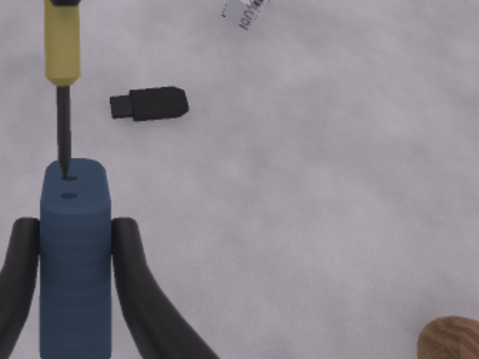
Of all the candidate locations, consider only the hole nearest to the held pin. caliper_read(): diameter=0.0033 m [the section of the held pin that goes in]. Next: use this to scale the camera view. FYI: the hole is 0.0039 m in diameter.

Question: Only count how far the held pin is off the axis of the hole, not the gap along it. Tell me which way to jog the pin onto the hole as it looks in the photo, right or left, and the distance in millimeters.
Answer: Right, 0.8 millimeters
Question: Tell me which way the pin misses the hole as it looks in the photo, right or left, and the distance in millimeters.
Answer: Left, 0.8 millimeters
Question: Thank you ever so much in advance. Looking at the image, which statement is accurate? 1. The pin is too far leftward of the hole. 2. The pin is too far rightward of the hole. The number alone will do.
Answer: 1
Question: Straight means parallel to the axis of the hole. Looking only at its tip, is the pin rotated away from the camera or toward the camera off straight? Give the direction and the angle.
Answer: Toward the camera, 4°
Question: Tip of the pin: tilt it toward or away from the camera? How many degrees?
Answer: Away, 4°
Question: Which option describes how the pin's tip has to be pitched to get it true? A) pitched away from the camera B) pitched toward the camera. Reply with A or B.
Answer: A
